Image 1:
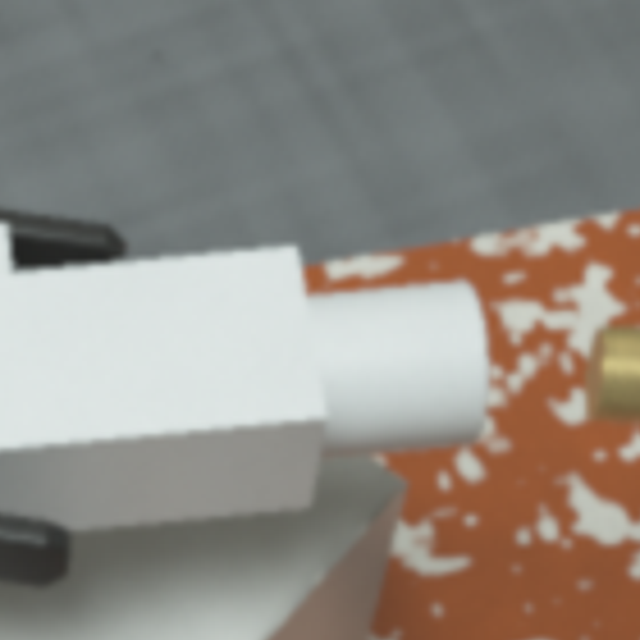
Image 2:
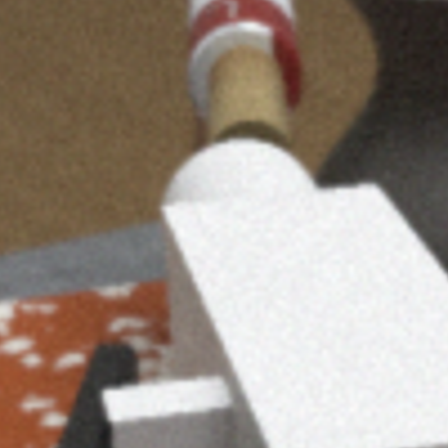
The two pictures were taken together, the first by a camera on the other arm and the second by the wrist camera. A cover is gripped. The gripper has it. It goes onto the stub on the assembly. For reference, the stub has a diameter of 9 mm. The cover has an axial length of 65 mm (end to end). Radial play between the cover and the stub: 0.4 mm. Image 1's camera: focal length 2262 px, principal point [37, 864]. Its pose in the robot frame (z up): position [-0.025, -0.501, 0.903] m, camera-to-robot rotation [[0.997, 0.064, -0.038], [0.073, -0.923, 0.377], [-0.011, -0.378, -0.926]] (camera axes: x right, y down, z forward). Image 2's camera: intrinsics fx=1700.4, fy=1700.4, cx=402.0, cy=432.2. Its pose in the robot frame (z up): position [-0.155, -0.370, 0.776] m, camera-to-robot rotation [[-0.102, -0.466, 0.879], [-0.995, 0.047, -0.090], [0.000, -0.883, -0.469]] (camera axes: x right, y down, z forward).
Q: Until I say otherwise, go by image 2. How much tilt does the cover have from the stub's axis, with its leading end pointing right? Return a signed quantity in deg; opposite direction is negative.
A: -10

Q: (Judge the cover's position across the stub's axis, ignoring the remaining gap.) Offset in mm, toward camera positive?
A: -1.6 mm

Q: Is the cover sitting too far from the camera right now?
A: Yes

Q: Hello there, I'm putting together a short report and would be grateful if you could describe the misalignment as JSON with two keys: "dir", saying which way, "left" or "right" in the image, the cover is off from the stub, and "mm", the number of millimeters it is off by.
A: {"dir": "left", "mm": 1.5}

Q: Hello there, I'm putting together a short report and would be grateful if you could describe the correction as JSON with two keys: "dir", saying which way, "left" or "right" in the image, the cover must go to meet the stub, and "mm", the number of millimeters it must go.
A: {"dir": "right", "mm": 1.5}

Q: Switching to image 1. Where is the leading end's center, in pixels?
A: [469, 363]

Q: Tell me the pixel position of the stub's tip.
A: [594, 373]

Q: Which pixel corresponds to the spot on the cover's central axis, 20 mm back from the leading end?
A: [267, 382]

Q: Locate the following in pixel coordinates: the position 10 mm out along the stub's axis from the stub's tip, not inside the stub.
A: [490, 367]

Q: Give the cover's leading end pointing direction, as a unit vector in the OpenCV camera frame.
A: [0.99, -0.10, 0.02]

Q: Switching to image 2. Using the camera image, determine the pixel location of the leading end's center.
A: [239, 215]

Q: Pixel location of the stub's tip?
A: [251, 161]

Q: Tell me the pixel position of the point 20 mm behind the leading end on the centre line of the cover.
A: [282, 293]

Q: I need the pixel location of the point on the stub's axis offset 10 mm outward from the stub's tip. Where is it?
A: [253, 193]

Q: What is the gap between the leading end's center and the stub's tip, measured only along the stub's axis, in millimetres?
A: 11.7

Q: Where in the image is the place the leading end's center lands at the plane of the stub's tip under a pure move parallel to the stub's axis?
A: [237, 176]

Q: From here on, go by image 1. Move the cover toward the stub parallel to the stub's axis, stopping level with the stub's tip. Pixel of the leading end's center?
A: [590, 370]

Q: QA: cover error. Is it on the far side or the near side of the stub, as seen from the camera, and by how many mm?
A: Far side, 2.2 mm

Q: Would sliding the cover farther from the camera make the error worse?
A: Yes
